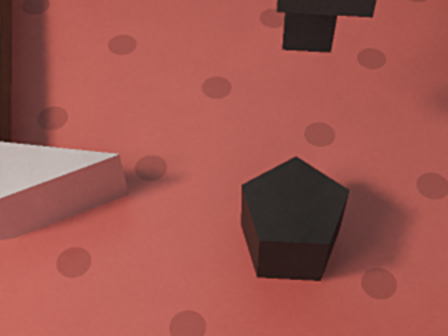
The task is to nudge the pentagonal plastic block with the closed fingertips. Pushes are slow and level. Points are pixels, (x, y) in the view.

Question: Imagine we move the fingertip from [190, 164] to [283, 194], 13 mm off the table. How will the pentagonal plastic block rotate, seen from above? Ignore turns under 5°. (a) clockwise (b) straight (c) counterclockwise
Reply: a
